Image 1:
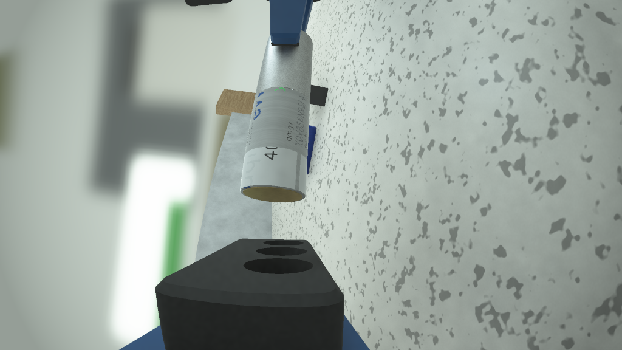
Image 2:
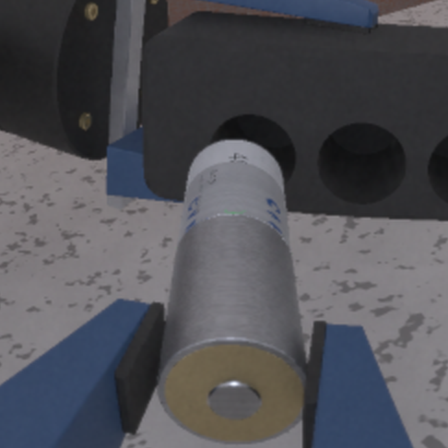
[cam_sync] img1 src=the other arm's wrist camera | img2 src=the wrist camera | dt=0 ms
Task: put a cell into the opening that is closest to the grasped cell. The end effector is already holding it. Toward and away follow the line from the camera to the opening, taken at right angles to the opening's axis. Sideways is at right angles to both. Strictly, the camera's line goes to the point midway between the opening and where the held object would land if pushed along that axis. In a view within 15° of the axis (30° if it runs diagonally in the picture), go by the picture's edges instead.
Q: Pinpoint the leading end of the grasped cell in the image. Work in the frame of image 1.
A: (272, 195)
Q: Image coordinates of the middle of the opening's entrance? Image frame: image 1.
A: (278, 265)
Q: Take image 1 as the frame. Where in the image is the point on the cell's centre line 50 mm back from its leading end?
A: (285, 75)
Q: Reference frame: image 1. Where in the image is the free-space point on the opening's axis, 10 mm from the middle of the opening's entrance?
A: (278, 234)
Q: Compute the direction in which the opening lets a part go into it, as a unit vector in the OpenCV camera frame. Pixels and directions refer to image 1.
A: [0.00, 0.99, -0.15]
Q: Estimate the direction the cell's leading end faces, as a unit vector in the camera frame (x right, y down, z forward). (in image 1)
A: [-0.04, 0.95, -0.32]
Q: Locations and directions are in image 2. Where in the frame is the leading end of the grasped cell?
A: (235, 182)
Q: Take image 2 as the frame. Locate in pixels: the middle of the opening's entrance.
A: (252, 156)
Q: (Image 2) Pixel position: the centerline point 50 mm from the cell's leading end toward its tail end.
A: (233, 314)
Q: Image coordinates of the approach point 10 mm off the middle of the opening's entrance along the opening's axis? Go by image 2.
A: (245, 170)
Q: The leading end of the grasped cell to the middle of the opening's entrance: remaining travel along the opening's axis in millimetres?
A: 22.2 mm
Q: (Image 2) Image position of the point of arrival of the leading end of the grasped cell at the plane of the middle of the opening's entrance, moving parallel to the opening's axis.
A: (251, 149)
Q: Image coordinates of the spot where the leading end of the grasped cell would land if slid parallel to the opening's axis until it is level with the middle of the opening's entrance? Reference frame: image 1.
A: (272, 265)
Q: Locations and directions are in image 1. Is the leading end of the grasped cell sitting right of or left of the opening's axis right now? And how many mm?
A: Left, 1.9 mm
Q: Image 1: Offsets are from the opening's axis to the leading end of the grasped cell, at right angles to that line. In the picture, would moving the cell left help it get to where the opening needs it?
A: No
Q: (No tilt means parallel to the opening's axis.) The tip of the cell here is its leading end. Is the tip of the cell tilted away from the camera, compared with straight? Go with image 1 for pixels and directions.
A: No
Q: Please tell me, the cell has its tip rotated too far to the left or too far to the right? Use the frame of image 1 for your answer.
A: Too far to the left.
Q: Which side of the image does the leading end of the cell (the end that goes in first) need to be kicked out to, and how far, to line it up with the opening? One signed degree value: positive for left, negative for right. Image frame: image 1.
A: -3.5°
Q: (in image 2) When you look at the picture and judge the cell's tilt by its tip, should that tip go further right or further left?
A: The tip should go further right.
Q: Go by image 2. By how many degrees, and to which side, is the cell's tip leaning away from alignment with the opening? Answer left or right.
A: 10.2 degrees, left
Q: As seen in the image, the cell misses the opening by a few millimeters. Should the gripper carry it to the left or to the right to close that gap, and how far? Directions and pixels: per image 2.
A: To the right, 0.8 mm
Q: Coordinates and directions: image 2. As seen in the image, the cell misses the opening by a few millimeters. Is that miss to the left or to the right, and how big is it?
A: To the left, 0.8 mm
